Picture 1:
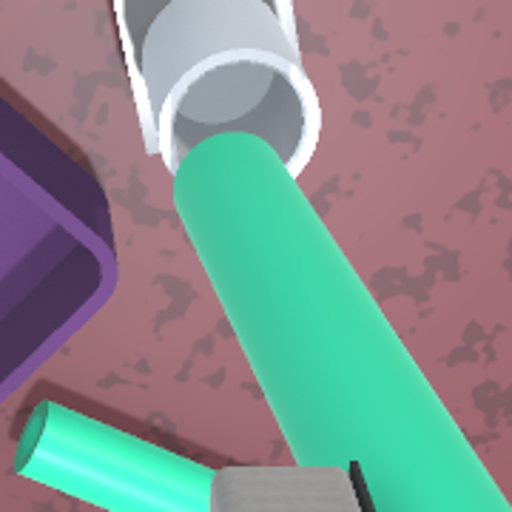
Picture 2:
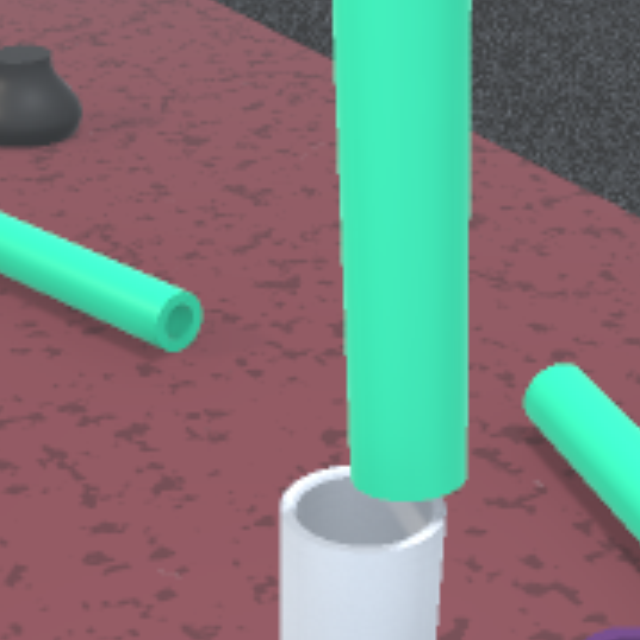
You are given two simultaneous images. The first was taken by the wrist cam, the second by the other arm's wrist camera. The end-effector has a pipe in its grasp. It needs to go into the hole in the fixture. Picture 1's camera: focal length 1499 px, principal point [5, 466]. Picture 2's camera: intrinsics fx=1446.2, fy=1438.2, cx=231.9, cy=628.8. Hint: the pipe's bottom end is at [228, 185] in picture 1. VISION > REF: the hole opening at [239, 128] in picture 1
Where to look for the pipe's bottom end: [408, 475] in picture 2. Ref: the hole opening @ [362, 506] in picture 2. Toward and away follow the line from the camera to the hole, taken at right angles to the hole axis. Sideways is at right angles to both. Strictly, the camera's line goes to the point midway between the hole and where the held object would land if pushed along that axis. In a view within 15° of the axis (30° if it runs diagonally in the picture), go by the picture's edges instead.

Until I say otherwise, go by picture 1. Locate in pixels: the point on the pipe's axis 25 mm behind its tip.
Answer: [277, 273]
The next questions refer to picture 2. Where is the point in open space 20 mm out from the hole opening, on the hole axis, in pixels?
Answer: [368, 355]
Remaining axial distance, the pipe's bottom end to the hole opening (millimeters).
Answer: 2 mm
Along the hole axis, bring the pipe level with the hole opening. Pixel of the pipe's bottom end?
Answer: [407, 491]
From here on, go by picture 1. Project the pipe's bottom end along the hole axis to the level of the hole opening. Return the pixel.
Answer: [225, 178]
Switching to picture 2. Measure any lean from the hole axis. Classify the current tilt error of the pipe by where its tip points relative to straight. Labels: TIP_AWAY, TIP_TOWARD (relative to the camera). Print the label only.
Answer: TIP_TOWARD
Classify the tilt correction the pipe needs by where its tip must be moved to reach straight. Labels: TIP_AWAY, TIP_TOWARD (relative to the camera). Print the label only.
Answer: TIP_AWAY
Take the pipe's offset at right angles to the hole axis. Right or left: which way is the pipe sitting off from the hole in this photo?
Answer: right
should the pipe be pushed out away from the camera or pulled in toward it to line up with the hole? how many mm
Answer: pulled in toward the camera, 4 mm
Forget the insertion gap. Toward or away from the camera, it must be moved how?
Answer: Toward the camera
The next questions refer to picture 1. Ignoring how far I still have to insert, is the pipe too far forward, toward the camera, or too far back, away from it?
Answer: It's too far back.
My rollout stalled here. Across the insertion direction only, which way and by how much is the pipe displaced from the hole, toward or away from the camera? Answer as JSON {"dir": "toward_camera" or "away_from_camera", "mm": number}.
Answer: {"dir": "away_from_camera", "mm": 6}
